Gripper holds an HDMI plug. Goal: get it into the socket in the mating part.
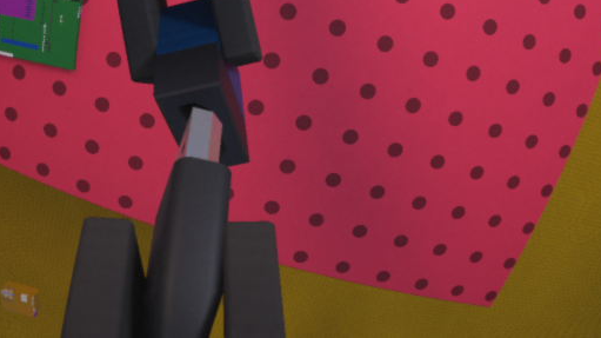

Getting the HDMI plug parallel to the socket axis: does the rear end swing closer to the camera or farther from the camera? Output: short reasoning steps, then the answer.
Tip at (198, 139)
20 mm back along its center line: (181, 270)
If it were straight, that would be at (202, 265)
The difference has a component of 6.3 px farther from the camera
At about 3.8 px/mm, that's 6.3 / 3.8 = 1.7 mm
Its rear end leans asin(1.7 / 20) = 5° that way, so its tip points closer to the camera
Answer: closer
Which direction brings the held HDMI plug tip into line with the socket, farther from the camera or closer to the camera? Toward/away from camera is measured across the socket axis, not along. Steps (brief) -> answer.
Tip at (198, 139), socket at (204, 133)
Gap along the axis ≈ 7.6 mm
Pushed straight in, it lands at (197, 102)
Its miss has a component of 31.2 px closer to the camera
Scale that way ≈ 4.42 px/mm
Offset = 31.2 / 4.42 = 7.1 mm
Answer: farther
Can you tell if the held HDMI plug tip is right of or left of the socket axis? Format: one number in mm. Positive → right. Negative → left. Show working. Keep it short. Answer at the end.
Tip at (198, 139), socket at (204, 133)
Gap along the axis ≈ 7.6 mm
Pushed straight in, it lands at (197, 102)
Its miss has a component of 6.2 px left
Scale that way ≈ 6.39 px/mm
Offset = 6.2 / 6.39 = 1.0 mm
Answer: -1.0
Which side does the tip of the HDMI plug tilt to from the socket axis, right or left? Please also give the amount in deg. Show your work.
Tip at (198, 139)
20 mm back along its center line: (181, 270)
If it were straight, that would be at (202, 265)
The difference has a component of 22.0 px left
At about 8.51 px/mm, that's 22.0 / 8.51 = 2.6 mm
Its rear end leans asin(2.6 / 20) = 7° that way, so its tip points right
Answer: 7° right
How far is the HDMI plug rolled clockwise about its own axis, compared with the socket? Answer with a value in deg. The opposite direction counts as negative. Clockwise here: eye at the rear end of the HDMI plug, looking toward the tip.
30
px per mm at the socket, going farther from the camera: 4.2
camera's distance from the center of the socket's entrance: 8.4 cm
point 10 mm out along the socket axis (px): (206, 183)
